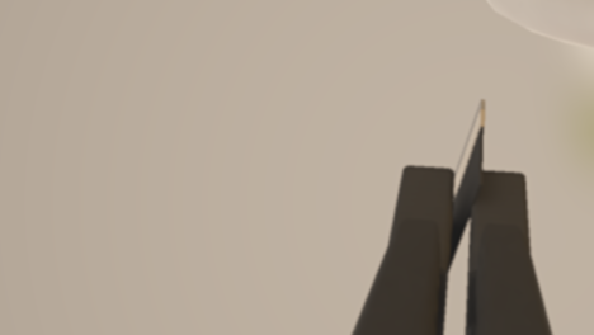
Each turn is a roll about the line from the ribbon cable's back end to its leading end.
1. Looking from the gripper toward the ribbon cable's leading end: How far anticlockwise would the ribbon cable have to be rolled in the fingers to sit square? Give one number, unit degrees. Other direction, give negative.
+14
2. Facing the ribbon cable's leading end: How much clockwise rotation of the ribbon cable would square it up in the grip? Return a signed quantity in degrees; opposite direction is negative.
+14
